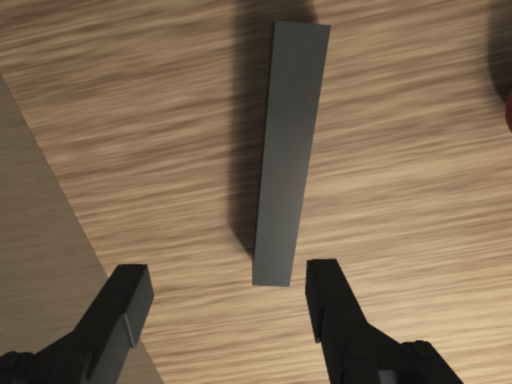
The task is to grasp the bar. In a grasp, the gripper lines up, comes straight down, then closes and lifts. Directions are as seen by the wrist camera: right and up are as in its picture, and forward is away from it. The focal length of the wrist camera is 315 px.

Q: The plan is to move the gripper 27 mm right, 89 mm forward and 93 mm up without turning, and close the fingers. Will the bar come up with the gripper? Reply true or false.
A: true

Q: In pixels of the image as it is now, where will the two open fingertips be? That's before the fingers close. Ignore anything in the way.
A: [238, 97] and [325, 95]

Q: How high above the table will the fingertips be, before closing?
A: 8 mm

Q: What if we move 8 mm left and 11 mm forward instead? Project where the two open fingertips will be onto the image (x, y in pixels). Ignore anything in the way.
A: [141, 272] and [282, 268]

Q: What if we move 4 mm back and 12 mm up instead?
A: [147, 249] and [307, 245]

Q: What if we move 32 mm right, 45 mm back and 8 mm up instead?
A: [227, 302] and [481, 295]

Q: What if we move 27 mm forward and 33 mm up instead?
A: [171, 189] and [296, 186]
